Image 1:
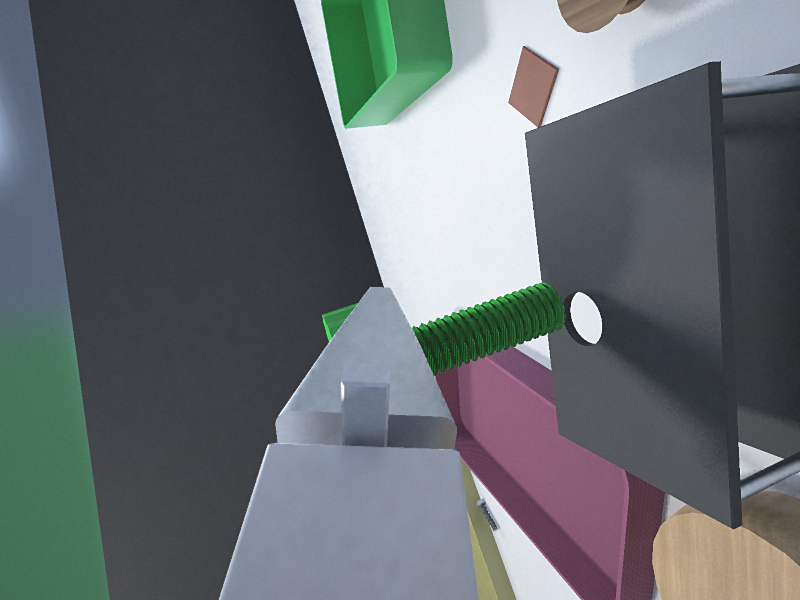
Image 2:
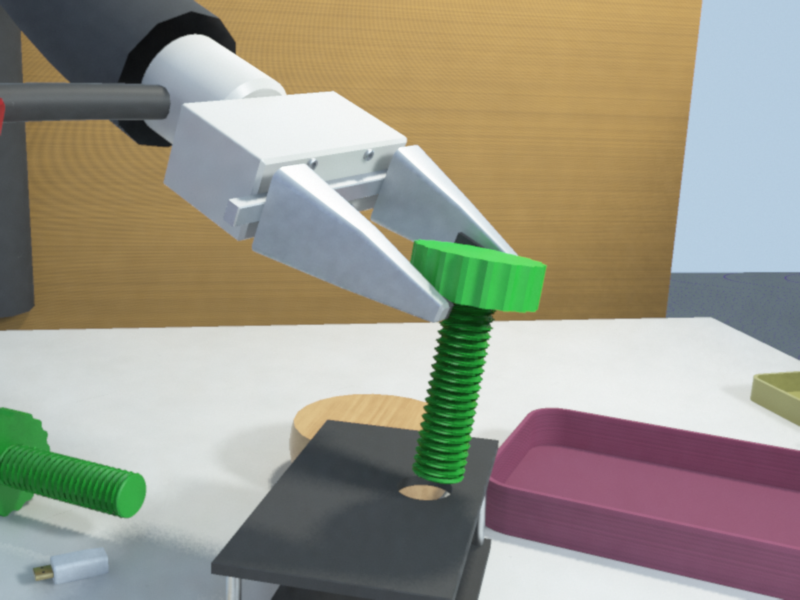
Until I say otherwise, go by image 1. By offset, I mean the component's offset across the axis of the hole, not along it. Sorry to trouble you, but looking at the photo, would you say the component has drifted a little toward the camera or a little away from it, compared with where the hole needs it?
away
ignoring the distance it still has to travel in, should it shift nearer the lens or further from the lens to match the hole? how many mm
nearer the lens, 3 mm
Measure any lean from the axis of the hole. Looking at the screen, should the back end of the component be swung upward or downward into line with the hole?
upward
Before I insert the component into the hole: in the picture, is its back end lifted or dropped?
Dropped
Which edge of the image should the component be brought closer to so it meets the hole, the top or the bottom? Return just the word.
bottom
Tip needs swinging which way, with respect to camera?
Away from the camera.
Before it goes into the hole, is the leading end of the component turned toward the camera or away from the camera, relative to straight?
toward
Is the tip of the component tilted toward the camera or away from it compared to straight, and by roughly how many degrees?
Toward the camera, 8°
